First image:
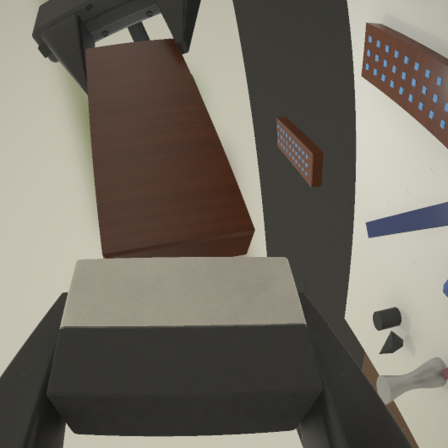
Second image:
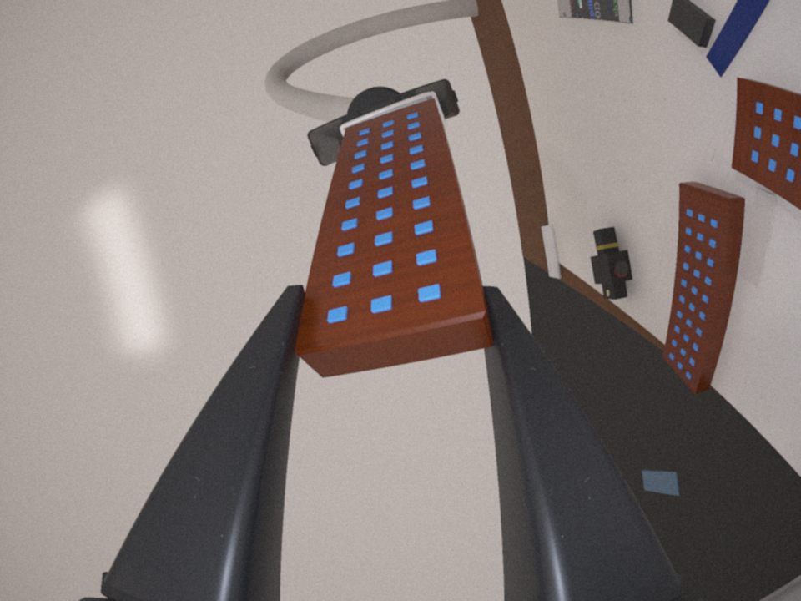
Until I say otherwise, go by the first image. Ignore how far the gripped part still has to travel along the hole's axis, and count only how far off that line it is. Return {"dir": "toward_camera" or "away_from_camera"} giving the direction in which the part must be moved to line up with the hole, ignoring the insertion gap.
{"dir": "toward_camera"}

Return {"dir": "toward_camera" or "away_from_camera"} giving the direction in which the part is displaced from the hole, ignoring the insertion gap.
{"dir": "away_from_camera"}

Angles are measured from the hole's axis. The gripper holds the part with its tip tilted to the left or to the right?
The tip is tilted to the right.

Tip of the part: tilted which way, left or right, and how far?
11° to the right

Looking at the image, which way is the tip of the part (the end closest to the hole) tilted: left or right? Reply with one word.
right

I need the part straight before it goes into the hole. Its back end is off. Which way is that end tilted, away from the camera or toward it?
Toward the camera.

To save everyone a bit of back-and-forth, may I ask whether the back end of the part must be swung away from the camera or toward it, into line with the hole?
Away
